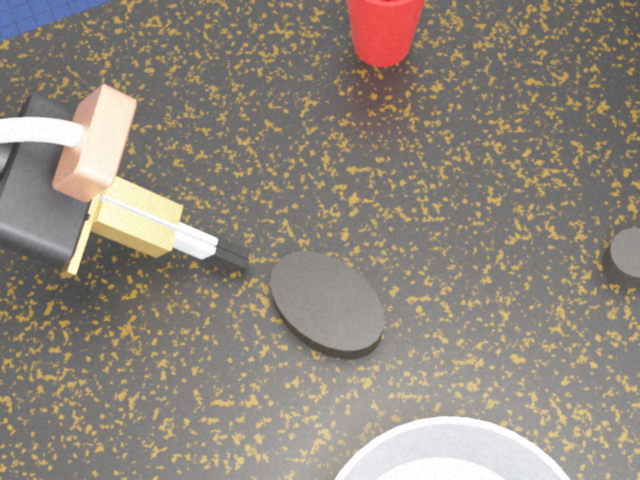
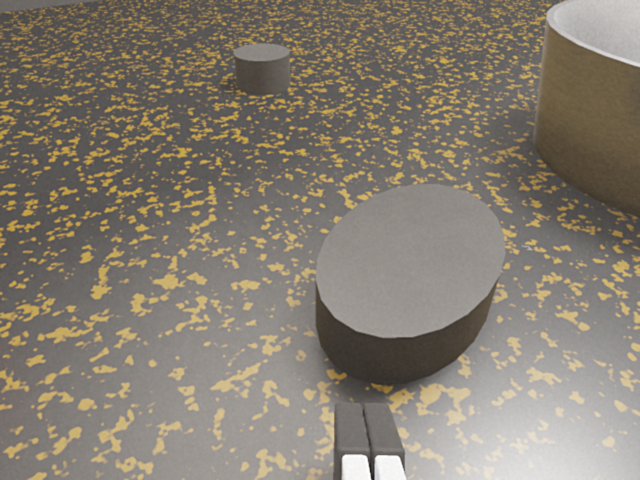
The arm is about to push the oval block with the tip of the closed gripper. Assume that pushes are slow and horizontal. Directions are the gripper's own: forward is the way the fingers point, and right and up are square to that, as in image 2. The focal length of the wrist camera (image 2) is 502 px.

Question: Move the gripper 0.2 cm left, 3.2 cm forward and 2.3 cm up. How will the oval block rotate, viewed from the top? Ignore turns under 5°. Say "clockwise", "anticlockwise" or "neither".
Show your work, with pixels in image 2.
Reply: The push goes from (361, 444) to (348, 327).
In image 2, it goes mostly up.
The center of mass is at (410, 269).
The push's line passes left of the center of mass.
Pushing up, left of the center of mass, turns it clockwise.
Answer: clockwise

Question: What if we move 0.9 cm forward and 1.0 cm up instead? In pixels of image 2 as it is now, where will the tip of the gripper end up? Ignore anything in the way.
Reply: (359, 393)
